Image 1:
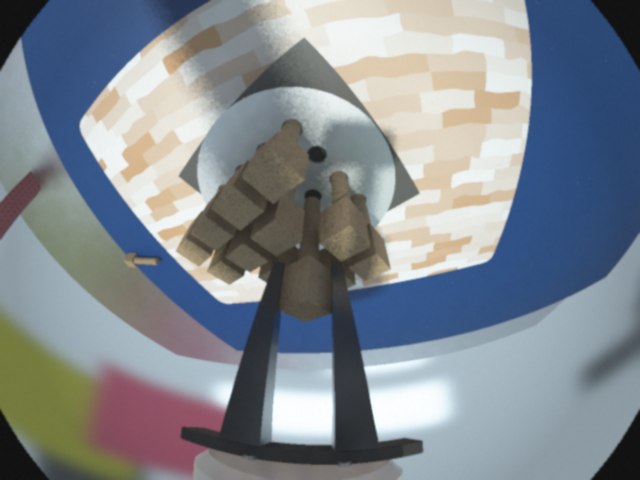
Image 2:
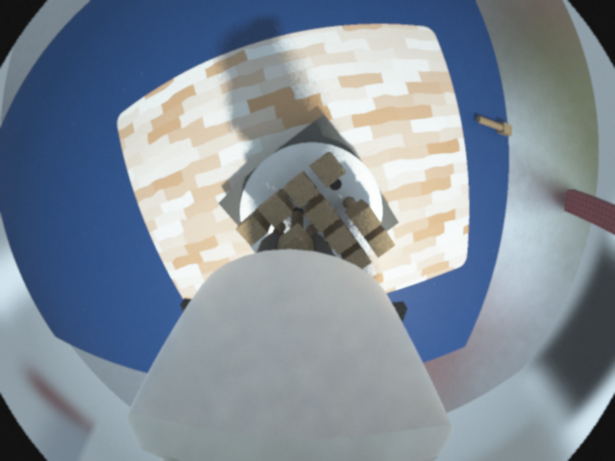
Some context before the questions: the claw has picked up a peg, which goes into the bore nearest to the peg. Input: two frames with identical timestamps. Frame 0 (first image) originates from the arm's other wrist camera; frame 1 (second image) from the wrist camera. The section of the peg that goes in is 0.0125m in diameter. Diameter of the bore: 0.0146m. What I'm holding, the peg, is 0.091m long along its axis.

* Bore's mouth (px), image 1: [312, 196]
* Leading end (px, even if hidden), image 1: [312, 202]
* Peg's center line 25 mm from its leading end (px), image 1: [310, 223]
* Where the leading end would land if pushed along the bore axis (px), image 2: [297, 213]
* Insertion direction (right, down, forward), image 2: [-0.03, -0.35, 0.94]

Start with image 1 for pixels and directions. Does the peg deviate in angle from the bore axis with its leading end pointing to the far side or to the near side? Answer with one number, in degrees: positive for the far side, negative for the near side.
0
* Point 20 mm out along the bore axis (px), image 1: [311, 211]
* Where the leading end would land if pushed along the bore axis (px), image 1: [312, 195]
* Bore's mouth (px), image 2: [297, 213]
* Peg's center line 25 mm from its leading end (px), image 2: [297, 223]
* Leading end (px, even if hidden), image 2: [297, 216]
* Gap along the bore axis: 9.5 mm
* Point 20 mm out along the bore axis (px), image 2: [297, 218]
